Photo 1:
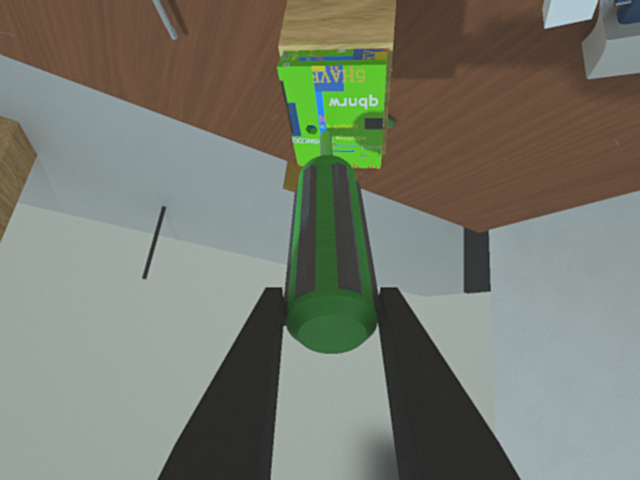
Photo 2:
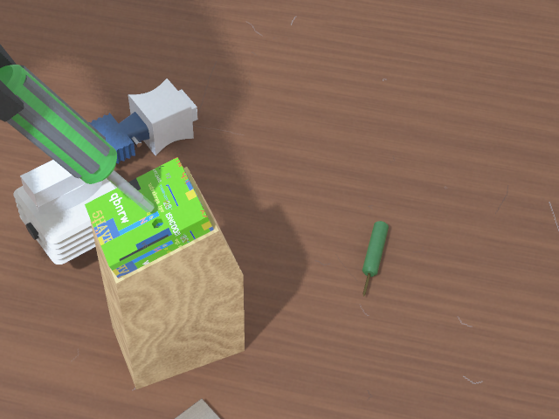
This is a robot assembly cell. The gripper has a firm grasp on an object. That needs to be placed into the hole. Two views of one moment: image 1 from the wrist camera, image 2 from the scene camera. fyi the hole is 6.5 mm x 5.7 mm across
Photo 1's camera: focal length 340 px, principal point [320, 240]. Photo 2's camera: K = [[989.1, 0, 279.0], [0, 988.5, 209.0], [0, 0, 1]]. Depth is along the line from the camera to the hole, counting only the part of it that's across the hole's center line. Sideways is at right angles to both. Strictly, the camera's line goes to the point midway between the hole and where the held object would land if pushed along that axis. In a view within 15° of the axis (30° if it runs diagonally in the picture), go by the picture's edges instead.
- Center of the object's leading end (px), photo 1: [325, 135]
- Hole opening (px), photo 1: [311, 129]
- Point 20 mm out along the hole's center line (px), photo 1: [304, 157]
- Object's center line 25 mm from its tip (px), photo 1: [326, 160]
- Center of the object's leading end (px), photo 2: [150, 208]
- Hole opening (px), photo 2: [157, 223]
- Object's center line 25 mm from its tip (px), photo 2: [120, 183]
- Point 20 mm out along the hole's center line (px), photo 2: [144, 202]
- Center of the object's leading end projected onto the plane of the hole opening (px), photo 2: [153, 212]
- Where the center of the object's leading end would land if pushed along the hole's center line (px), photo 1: [327, 130]
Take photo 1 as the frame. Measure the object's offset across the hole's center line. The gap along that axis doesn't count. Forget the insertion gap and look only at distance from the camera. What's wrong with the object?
Too close to the camera.
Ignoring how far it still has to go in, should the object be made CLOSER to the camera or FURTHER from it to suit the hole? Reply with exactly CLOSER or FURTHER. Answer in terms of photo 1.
FURTHER
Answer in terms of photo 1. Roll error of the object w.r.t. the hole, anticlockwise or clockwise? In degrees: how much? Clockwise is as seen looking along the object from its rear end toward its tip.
Clockwise, 5.3 degrees
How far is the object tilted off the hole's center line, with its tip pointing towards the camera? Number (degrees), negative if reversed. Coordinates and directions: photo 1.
-17.3
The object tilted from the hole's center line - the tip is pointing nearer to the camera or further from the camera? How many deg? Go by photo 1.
Further, 17.3 degrees
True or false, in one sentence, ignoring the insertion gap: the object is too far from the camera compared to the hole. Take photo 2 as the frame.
True, it is too far from the camera.
